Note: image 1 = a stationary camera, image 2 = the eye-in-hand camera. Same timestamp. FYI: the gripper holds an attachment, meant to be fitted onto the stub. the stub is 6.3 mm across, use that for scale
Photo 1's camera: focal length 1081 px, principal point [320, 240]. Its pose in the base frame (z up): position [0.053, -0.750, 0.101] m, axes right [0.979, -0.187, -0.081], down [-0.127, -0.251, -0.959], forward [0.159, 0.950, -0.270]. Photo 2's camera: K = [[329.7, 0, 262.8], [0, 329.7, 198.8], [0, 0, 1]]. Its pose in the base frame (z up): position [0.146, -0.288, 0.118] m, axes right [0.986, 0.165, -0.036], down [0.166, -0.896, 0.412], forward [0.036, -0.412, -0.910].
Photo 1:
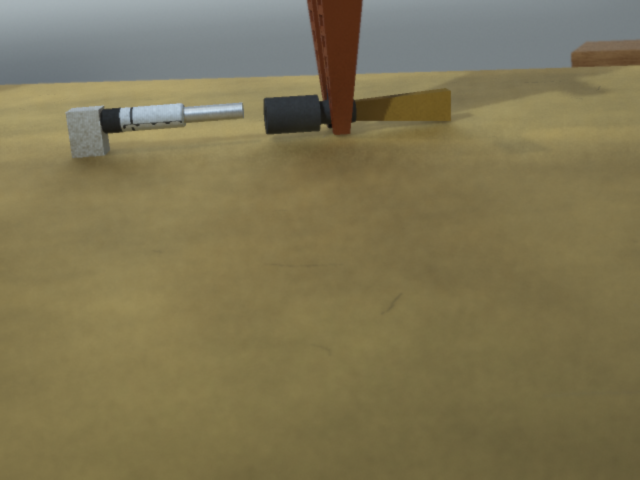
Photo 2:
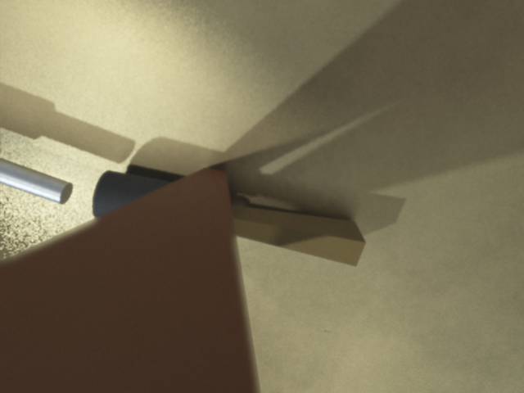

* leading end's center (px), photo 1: [265, 116]
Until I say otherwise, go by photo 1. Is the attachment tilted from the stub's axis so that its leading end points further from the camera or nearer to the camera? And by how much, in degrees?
nearer, 9 degrees
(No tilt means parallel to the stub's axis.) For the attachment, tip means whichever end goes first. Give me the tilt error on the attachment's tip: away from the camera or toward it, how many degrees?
Toward the camera, 9°
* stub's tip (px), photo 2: [66, 193]
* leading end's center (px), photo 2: [103, 195]
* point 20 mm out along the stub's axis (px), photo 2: [139, 219]
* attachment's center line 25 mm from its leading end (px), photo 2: [193, 212]
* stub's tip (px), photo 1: [243, 110]
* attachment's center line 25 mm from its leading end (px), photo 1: [328, 112]
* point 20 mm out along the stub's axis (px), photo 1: [294, 106]
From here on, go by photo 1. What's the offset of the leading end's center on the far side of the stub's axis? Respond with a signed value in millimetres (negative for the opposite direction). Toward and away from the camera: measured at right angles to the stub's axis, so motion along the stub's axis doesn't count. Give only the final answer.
1.9
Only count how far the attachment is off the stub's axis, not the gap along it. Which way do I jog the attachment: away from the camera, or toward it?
toward
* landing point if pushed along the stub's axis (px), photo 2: [73, 184]
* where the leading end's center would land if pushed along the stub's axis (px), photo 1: [244, 117]
